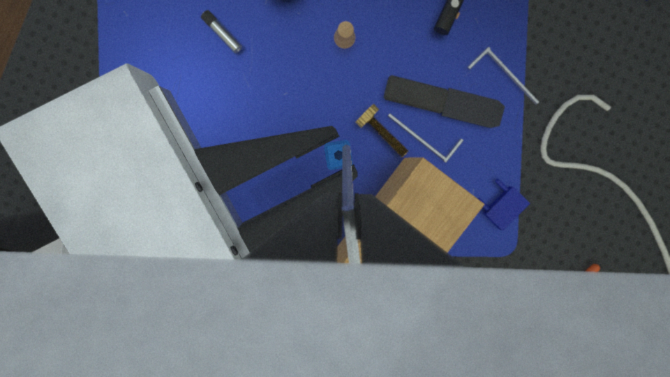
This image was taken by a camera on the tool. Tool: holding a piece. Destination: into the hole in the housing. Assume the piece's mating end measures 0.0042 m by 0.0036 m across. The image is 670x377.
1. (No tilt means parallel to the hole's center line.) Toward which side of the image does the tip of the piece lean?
Right
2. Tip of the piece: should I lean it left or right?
Left.
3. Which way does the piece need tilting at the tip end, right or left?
Left
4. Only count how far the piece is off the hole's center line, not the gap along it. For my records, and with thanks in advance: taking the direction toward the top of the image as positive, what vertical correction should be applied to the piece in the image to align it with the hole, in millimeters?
-3 mm
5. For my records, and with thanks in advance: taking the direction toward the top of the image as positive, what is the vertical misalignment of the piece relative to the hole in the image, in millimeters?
+3 mm
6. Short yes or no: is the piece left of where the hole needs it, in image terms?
No
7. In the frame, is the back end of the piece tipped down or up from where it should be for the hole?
down
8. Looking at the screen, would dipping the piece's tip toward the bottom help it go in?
Yes
